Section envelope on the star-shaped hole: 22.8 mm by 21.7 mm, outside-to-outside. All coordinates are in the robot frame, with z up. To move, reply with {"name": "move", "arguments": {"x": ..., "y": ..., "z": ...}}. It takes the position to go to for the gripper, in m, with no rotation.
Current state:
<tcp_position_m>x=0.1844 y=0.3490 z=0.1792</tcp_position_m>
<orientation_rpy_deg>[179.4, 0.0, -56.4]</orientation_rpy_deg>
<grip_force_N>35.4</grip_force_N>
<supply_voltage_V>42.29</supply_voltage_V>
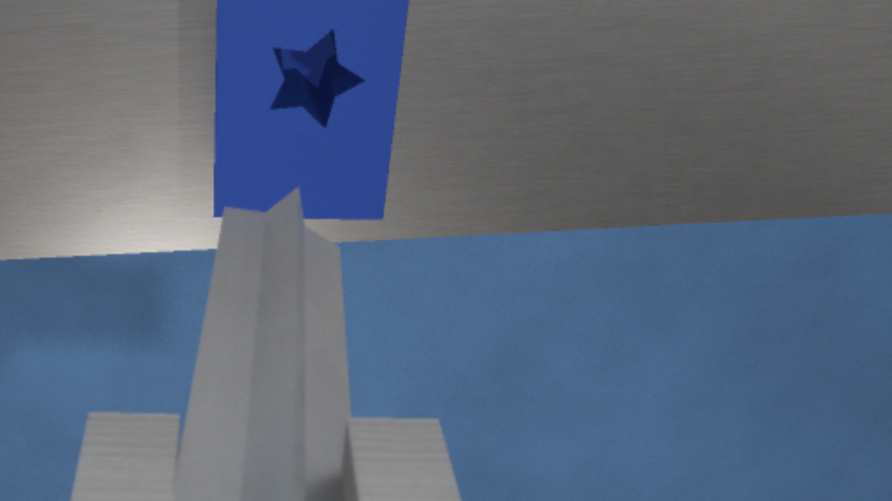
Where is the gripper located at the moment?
x=0.1844 y=0.3490 z=0.1792
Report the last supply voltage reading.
42.29 V
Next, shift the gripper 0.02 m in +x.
{"name": "move", "arguments": {"x": 0.2044, "y": 0.3490, "z": 0.1792}}
